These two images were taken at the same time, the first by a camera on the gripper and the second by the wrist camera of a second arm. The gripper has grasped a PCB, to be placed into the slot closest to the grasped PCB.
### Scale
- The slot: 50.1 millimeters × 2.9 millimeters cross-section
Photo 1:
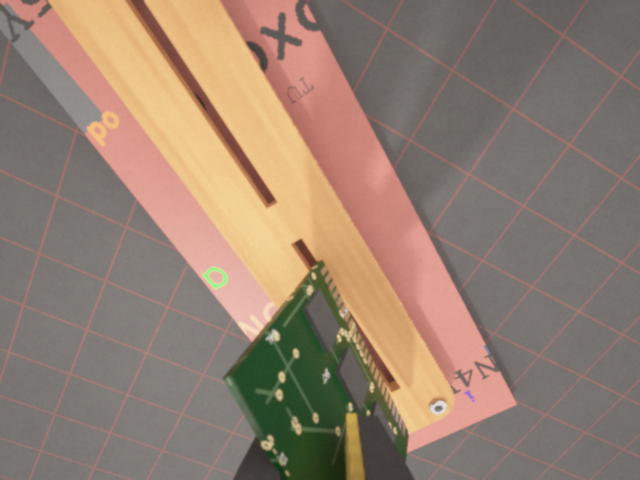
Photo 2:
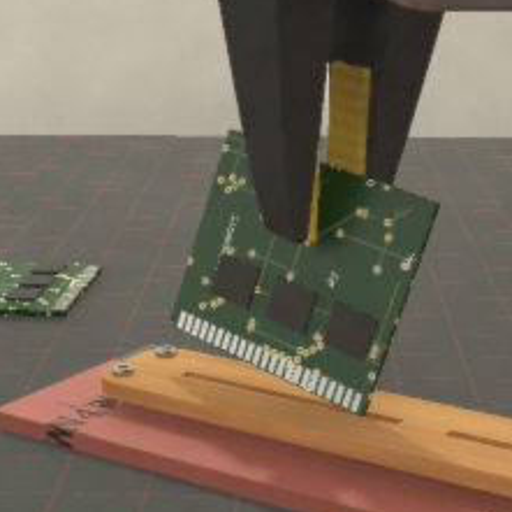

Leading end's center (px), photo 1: [365, 350]
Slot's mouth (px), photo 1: [350, 322]
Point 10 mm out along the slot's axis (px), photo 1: [355, 348]
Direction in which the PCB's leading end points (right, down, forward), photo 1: [0.29, -0.32, 0.90]
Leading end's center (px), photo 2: [262, 368]
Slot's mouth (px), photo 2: [286, 396]
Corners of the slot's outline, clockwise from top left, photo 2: [180, 375], [188, 371], [404, 419], [397, 424]
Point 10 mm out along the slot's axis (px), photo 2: [287, 348]
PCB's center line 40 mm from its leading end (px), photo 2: [326, 174]
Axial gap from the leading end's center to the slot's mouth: 5 mm
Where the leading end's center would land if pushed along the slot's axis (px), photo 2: [262, 391]
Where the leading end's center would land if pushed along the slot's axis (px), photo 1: [362, 338]
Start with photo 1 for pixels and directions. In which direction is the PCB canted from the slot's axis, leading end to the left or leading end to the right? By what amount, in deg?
Right, 18 deg
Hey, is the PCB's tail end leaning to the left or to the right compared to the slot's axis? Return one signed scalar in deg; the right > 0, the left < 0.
-18
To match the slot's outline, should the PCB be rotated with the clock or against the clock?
against
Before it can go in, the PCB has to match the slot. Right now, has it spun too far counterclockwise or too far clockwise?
clockwise
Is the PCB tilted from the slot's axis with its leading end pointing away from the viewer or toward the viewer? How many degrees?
Away, 6 deg
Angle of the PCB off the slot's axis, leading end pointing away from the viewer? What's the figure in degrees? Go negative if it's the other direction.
6
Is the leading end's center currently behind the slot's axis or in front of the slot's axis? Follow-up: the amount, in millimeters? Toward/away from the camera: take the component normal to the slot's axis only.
Behind, 5 mm
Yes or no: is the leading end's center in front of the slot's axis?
No
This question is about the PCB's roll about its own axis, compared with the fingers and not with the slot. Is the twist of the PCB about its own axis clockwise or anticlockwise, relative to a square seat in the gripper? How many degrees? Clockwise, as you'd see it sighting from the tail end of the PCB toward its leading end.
Anticlockwise, 26 deg
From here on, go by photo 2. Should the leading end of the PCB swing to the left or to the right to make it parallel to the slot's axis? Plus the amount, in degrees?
Right, 17 deg
